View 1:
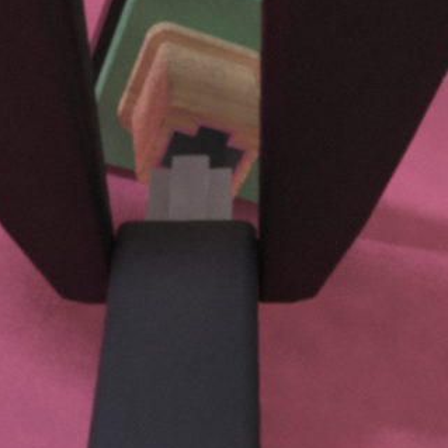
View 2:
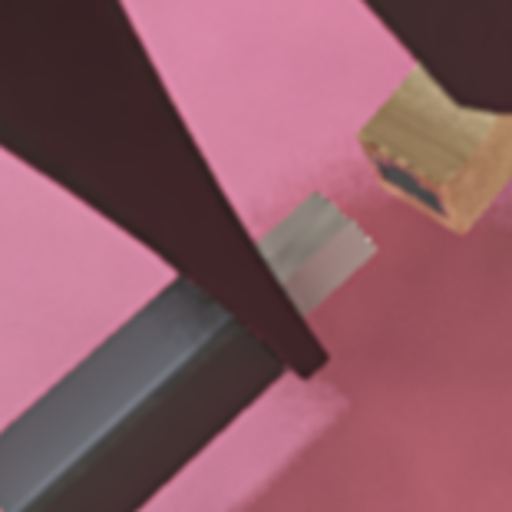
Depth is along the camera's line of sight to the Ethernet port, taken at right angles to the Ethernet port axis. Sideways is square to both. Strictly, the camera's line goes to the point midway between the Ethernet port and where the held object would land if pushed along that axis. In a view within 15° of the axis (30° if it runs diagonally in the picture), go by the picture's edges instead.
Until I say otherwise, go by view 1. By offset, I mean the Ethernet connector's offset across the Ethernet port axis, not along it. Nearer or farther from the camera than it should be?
nearer
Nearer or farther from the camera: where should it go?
farther
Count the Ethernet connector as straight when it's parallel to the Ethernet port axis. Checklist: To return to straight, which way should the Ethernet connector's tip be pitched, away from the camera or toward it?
The tip should be pitched 3.3° toward the camera.
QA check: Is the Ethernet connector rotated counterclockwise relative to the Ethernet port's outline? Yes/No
Yes
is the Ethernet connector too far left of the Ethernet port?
yes
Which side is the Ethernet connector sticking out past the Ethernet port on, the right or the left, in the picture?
left
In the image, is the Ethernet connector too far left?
Yes
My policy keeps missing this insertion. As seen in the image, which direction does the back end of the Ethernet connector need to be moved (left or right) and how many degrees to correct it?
Right, 7.3 degrees
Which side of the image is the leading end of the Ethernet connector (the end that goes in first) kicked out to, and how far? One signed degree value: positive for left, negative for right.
-7.3°
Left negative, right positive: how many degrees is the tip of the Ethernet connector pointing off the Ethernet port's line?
7.3°
